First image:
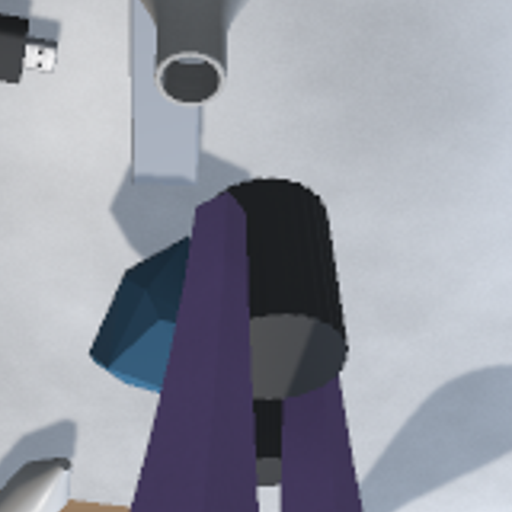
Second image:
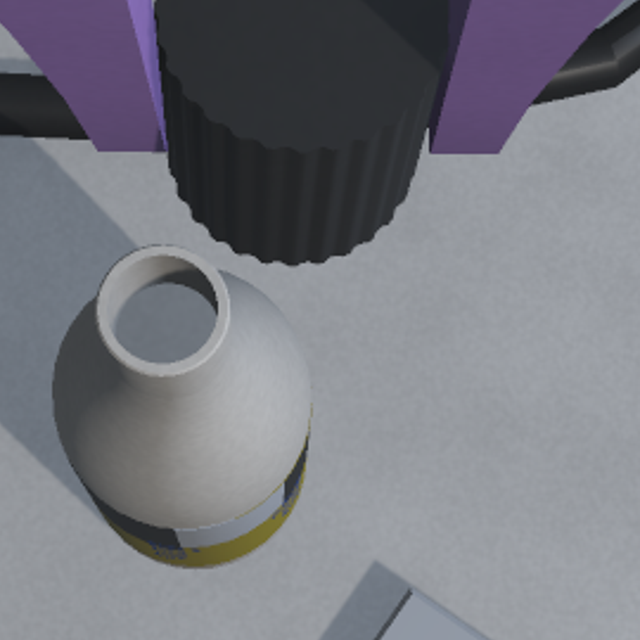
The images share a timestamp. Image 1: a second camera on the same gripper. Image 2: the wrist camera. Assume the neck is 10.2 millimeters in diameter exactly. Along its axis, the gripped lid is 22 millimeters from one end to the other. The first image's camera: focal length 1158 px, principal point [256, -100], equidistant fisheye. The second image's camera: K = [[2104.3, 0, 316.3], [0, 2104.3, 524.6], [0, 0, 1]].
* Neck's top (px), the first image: [190, 80]
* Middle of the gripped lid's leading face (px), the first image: [264, 222]
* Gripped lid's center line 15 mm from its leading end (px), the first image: [273, 311]
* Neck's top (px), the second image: [162, 309]
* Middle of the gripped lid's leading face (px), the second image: [292, 144]
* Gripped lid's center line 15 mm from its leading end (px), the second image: [299, 58]
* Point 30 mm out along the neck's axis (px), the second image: [137, 198]
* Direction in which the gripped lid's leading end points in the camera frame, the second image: [-0.04, 0.16, 0.99]
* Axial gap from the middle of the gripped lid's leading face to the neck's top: 23 mm
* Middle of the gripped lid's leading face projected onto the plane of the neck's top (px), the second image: [289, 237]
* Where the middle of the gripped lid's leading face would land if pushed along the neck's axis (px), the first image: [259, 107]
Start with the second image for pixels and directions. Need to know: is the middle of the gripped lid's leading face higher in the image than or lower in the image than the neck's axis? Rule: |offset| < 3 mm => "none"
Higher
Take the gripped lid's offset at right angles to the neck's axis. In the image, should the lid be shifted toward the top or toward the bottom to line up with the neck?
Toward the bottom
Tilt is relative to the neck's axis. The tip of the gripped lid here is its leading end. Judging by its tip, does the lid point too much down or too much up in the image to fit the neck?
down
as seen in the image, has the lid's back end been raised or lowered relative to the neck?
it's been raised.
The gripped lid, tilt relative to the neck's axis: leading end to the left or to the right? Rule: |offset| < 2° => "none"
none
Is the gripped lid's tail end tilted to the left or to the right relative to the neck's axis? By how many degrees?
1° right
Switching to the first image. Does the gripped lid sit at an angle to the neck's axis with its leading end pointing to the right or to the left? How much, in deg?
2° left
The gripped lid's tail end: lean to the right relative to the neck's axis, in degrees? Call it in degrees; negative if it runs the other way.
2
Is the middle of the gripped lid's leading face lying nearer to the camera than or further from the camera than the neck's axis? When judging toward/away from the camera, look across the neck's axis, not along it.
Further
